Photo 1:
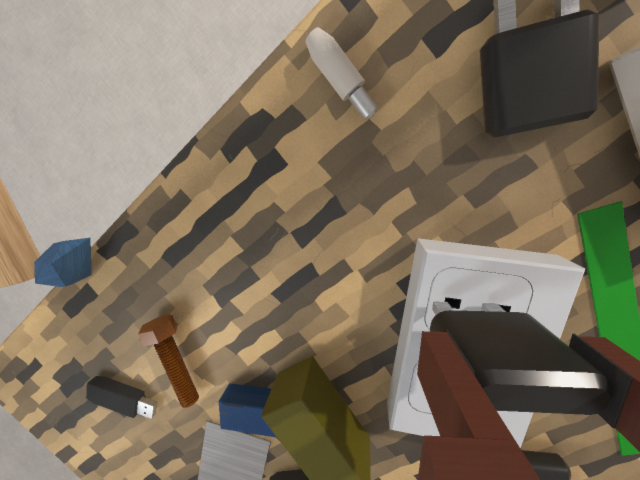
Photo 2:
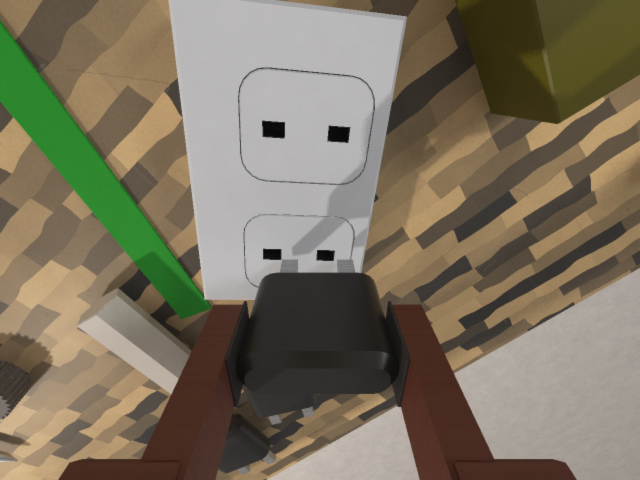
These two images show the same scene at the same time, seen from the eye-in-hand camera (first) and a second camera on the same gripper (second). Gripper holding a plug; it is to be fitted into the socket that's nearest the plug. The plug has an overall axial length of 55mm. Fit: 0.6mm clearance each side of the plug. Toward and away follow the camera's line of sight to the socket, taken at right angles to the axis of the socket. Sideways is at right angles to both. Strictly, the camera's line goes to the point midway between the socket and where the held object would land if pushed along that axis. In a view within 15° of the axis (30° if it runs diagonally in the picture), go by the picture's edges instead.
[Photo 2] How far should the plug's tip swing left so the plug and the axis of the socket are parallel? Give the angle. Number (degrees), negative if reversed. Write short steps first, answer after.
Tip at (317,263)
50 mm back along its center line: (317,365)
If it were straight, that would be at (335,366)
The difference has a component of 18.2 px left
At about 3.87 px/mm, that's 18.2 / 3.87 = 4.7 mm
Its back end leans asin(4.7 / 50) = 5° that way, so its tip points right
Answer: +5
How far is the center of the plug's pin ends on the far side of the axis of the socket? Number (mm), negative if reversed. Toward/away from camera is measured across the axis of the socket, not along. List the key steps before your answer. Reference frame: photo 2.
Photo 2: tip at (317,263), socket at (299,254)
Photo 1: tip at (463,305), socket at (476,306)
Let g be the gap along the axis, d the offset away from photo 2's camera, and s the offset to the right in photo 2
s ≈ 7.0 mm
In photo 2 it looks 3.9 mm out along the axis: 0.51 g + 0.86 d - 0.05 s = 3.9
In photo 1 it looks -3.0 mm out along the axis: 0.54 g - 0.7 d - 0.47 s = -3.0
Solving: g = 3.9 mm, d = 2.6 mm
Answer: +2.6
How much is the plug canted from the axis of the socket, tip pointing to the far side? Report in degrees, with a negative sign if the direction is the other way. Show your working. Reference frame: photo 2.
If it were straight, the plug would be seen about 33° from end-on
It's seen about 32° from end-on
Its back end leans 33 - 32 = 1° to the near side, so its tip points to the far side
Answer: +1
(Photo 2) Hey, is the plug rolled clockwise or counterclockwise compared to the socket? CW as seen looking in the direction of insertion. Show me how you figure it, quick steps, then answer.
Across its tip, its midline runs from (282,263) to (352,263)
Matched to the socket, that would run from (282,260) to (352,265)
So it's rolled about 5° counterclockwise
Answer: counterclockwise
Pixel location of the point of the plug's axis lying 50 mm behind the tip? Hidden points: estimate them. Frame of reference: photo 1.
(532,387)
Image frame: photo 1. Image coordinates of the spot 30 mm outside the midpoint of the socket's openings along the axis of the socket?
(505,344)
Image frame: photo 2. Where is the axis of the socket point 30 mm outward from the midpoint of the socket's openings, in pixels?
(302,302)
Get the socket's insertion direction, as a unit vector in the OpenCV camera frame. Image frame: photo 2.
[-0.10, -0.47, 0.87]
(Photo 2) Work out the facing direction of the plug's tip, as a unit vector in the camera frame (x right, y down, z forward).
[0.00, -0.47, 0.88]
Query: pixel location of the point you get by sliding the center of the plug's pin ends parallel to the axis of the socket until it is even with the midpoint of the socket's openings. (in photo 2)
(316,258)
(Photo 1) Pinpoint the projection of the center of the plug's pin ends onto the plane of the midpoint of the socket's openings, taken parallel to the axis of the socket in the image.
(460,301)
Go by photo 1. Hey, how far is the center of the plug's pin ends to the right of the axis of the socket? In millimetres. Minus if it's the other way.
-4.5
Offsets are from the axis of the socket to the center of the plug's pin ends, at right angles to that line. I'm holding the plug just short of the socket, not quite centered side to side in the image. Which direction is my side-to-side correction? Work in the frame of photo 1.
Rightward.
